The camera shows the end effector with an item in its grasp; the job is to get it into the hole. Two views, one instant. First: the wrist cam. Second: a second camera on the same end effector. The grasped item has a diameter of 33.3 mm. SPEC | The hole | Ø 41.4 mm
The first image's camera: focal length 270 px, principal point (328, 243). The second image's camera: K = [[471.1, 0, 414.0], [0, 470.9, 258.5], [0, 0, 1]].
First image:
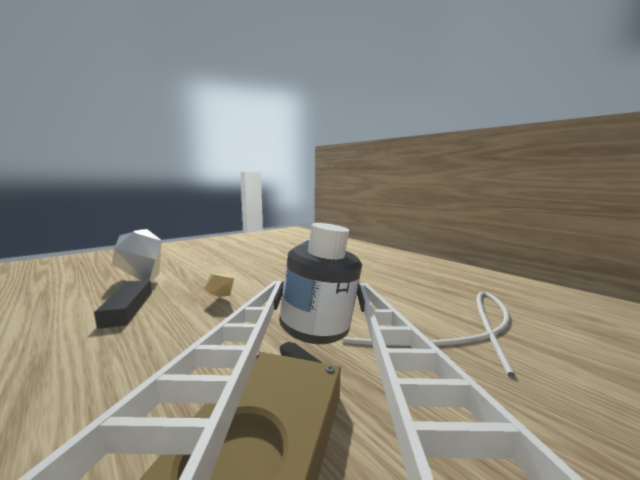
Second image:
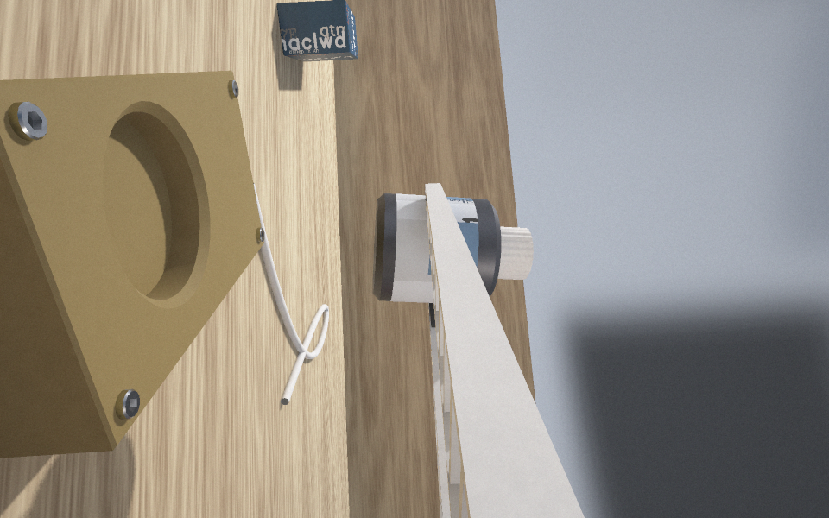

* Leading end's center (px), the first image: (314, 325)
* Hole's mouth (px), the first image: (233, 450)
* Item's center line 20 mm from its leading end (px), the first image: (320, 286)
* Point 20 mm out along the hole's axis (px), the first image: (230, 410)
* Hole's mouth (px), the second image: (168, 207)
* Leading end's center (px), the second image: (375, 246)
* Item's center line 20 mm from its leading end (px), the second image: (438, 249)
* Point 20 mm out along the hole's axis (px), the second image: (257, 202)
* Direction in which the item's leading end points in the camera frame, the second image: [-0.99, -0.05, -0.11]
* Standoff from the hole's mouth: 43.3 mm
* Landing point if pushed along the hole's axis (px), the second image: (234, 254)
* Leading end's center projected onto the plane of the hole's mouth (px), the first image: (313, 402)

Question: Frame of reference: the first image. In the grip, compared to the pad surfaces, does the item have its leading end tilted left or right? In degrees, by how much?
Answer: 7.9 degrees left

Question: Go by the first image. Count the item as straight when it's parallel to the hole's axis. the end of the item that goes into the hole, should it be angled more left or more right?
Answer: right

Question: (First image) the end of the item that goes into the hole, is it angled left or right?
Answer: left

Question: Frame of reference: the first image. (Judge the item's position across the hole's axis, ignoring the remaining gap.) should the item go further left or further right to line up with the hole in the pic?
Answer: further left

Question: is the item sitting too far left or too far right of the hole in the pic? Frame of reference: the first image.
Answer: too far right

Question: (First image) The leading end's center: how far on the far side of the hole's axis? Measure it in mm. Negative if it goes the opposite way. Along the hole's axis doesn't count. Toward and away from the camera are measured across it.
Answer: 18.6

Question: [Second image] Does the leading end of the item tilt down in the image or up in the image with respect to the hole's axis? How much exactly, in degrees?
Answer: 6.4 degrees up

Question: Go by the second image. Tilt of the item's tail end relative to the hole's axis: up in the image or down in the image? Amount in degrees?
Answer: 6.4 degrees down
